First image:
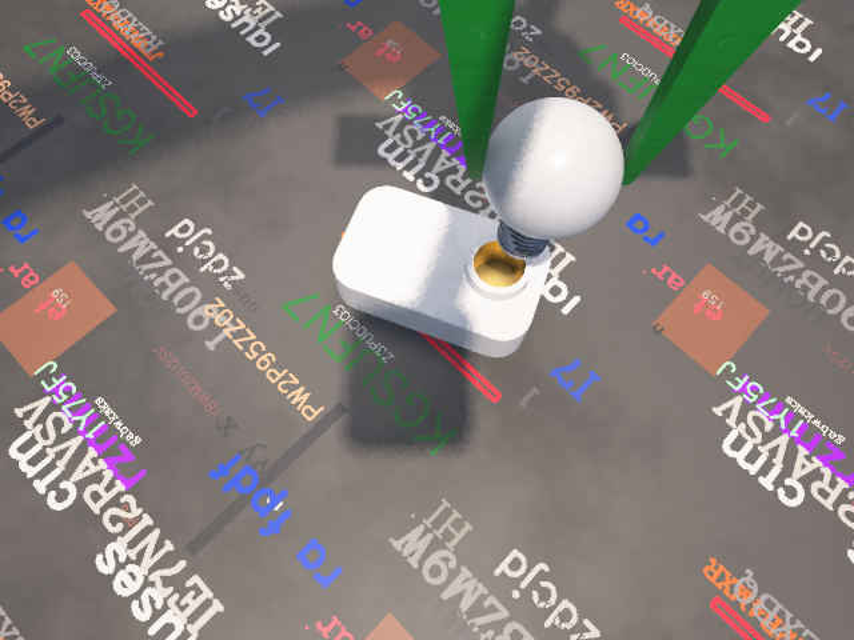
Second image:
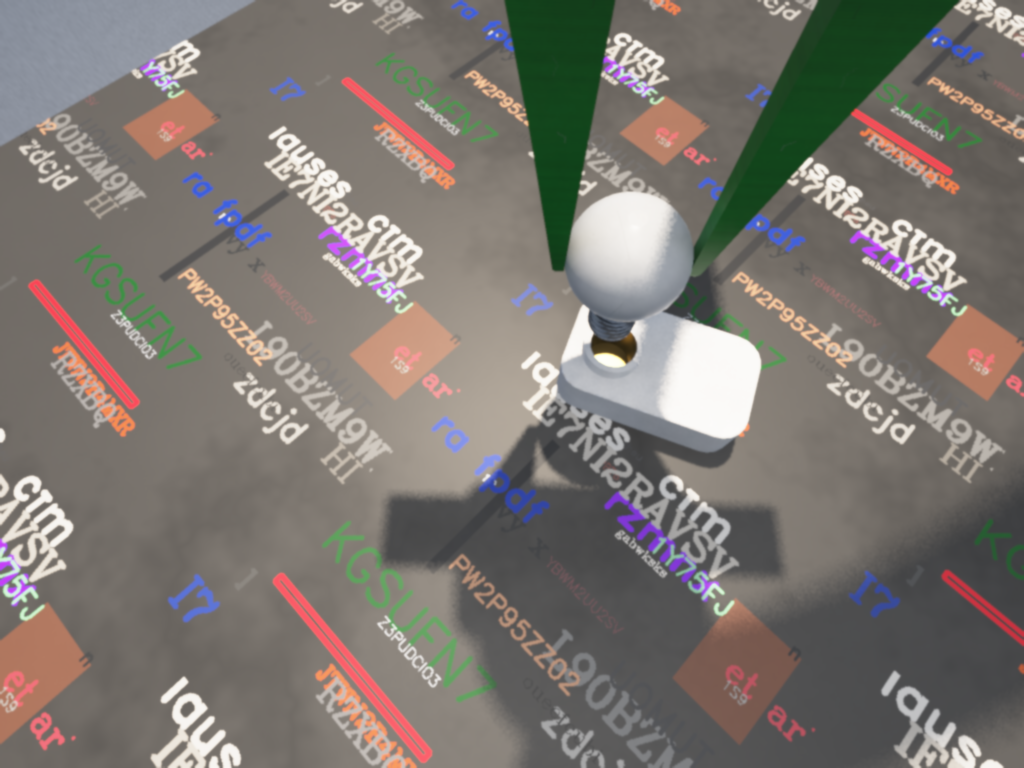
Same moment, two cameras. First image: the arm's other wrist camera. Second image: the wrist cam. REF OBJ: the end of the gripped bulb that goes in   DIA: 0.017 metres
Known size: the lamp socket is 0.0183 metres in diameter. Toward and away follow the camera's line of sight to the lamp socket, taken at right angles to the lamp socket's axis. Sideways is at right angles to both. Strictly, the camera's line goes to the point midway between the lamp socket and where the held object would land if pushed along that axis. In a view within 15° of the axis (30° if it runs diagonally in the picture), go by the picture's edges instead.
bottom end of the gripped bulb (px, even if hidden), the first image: (521, 237)
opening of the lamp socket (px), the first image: (499, 263)
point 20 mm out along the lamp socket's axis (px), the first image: (507, 236)
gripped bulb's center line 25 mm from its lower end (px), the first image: (539, 197)
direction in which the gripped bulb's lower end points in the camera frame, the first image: [-0.07, 0.38, 0.92]
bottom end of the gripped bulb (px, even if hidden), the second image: (610, 320)
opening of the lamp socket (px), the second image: (613, 344)
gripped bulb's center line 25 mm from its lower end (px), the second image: (620, 283)
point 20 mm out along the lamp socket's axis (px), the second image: (624, 320)
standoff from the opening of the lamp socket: 19.4 mm
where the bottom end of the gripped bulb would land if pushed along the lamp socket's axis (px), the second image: (601, 344)
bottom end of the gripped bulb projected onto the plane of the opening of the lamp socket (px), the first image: (512, 263)

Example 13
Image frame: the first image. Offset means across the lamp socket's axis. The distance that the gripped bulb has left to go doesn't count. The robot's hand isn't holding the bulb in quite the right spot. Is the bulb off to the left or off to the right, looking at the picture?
It's off to the right.

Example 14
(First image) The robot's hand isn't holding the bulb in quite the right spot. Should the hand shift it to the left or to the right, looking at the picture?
It should shift it to the left.

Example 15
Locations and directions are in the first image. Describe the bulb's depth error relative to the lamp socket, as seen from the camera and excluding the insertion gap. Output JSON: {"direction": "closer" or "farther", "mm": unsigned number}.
{"direction": "farther", "mm": 1.5}

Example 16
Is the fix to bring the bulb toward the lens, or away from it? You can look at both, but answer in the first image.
Toward the lens, 1.5 mm.
